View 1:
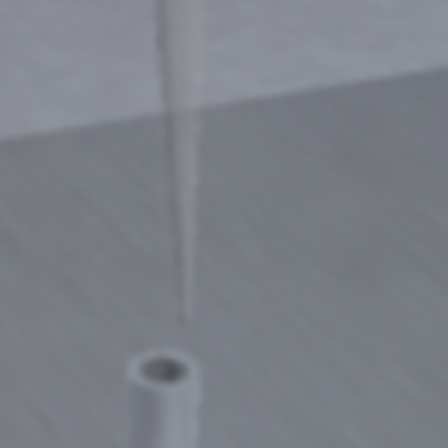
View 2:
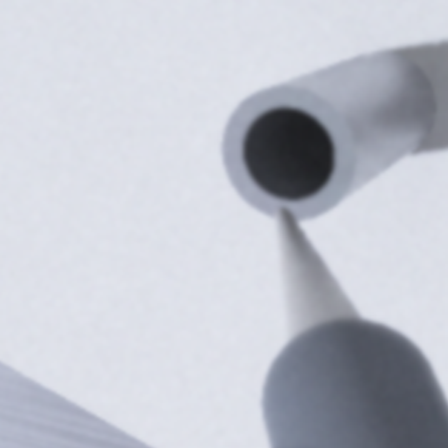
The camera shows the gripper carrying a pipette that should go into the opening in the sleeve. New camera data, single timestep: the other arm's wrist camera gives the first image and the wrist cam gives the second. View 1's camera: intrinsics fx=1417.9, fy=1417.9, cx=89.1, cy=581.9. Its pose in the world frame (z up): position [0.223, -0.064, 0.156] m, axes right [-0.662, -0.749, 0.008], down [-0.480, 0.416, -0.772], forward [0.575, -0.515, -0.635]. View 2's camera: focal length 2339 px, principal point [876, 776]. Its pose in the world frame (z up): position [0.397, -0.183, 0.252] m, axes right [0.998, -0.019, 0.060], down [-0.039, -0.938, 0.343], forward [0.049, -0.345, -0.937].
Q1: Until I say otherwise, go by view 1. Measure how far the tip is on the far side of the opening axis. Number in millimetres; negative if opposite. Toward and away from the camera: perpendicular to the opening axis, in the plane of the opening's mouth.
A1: 3.4

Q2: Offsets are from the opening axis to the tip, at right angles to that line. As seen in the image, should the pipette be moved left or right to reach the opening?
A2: Left

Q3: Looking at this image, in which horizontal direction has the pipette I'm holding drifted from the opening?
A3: To the right.

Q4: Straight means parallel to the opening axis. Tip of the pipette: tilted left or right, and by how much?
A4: Right by 4°

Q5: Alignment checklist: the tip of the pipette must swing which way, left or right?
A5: left

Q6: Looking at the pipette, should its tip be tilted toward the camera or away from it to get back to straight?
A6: away

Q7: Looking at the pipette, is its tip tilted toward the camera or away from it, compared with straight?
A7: toward
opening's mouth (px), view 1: [163, 370]
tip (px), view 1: [185, 319]
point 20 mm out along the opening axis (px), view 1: [169, 251]
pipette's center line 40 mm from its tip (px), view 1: [179, 42]
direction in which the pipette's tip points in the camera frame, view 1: [0.05, 0.92, 0.39]
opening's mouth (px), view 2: [289, 154]
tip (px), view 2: [283, 216]
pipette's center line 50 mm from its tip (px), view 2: [353, 407]
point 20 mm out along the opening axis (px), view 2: [244, 177]
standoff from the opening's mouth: 7.1 mm
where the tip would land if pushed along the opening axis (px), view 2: [297, 206]
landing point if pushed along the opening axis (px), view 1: [182, 359]
